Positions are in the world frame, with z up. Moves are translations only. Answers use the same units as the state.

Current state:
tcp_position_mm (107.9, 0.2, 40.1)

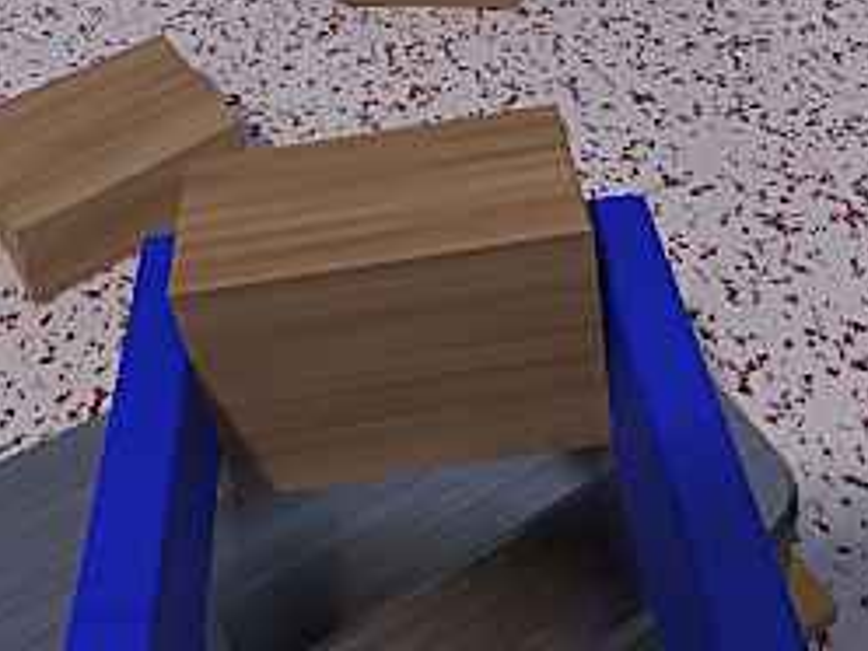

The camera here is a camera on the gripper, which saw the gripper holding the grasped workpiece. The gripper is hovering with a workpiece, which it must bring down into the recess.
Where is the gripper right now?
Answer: (107.9, 0.2, 40.1)
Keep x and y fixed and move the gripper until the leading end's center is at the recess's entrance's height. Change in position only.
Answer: (0.0, 0.0, -9.7)
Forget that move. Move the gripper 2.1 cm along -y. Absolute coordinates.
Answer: (107.9, -20.8, 40.1)
